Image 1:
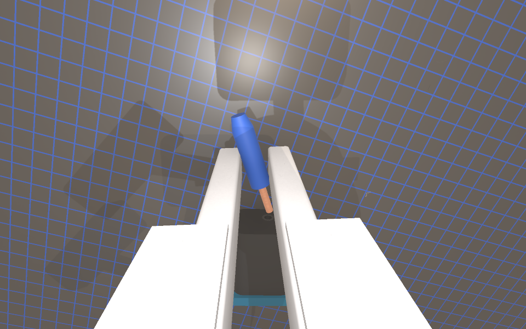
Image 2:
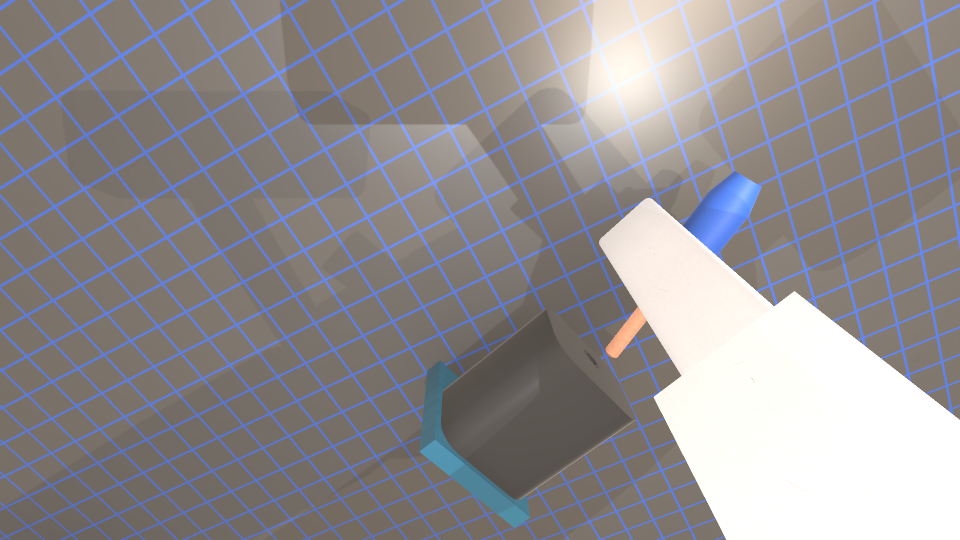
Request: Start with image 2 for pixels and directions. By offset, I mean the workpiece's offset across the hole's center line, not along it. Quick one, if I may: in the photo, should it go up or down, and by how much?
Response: Up, 2 mm
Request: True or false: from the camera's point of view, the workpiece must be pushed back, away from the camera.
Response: True
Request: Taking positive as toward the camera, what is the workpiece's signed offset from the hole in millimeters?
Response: +2 mm
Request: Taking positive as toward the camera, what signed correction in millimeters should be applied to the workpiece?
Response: -2 mm
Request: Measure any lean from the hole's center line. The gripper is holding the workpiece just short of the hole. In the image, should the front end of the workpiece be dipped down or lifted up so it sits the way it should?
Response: up
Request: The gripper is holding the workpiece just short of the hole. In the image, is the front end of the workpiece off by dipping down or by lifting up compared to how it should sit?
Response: down
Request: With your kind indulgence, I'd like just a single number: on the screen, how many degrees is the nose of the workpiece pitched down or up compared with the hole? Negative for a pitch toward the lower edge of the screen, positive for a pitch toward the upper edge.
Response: -14°
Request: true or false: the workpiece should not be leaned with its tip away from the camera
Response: true
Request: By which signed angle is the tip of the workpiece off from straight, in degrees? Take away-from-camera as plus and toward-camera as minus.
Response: +13°
